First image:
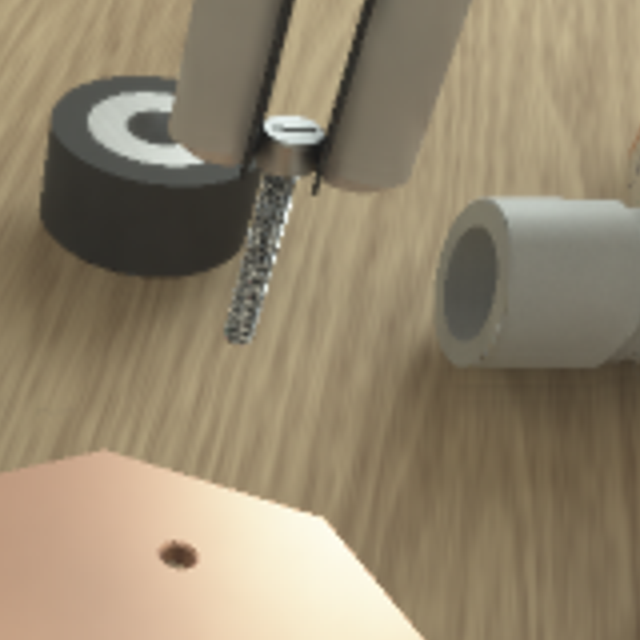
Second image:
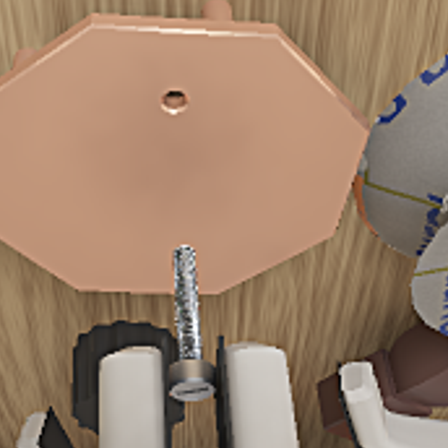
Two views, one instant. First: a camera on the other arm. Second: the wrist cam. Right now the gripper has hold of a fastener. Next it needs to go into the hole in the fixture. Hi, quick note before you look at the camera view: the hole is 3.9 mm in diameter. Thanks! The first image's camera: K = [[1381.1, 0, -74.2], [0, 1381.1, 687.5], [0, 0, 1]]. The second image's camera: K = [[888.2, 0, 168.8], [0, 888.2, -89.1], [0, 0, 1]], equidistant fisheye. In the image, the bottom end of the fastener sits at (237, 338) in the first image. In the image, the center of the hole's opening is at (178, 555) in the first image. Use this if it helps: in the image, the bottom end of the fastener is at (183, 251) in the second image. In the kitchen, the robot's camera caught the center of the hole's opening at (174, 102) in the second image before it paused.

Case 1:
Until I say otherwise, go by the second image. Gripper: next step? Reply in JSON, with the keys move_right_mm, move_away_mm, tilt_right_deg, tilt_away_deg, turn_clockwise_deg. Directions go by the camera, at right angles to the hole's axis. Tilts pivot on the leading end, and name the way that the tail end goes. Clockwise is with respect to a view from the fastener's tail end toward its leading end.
{"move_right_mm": 0.0, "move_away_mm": 0.0, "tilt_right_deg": 0, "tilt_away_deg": 0, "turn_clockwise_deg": 0}
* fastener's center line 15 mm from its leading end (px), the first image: (275, 198)
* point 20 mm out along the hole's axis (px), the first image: (216, 416)
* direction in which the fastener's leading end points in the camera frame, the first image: [-0.06, 0.65, 0.76]
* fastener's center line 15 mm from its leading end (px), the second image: (189, 345)
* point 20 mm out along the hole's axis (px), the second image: (180, 197)
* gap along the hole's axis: 29.7 mm
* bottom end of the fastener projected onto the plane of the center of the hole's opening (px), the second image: (174, 102)
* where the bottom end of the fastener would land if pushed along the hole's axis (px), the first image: (178, 555)
